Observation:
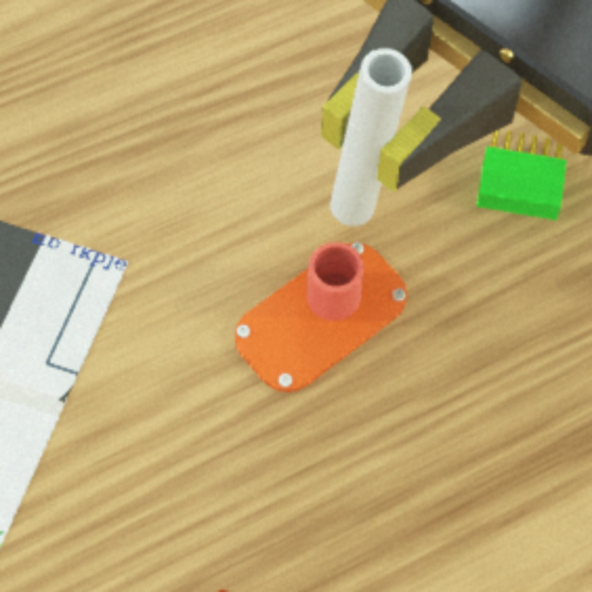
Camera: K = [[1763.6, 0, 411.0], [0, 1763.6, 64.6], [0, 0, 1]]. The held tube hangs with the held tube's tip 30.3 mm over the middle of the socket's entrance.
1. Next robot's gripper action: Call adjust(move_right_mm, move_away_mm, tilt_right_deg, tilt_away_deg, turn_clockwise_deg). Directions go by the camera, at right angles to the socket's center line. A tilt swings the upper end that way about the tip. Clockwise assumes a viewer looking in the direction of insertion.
adjust(-3.9, -8.7, -4, 3, 0)
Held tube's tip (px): (352, 205)
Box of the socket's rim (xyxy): [314, 246, 358, 286]
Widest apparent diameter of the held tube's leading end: 44 px
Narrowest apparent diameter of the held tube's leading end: 39 px
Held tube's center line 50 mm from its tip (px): (369, 139)
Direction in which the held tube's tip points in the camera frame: [-0.14, 0.49, 0.86]
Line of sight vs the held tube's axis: 26°
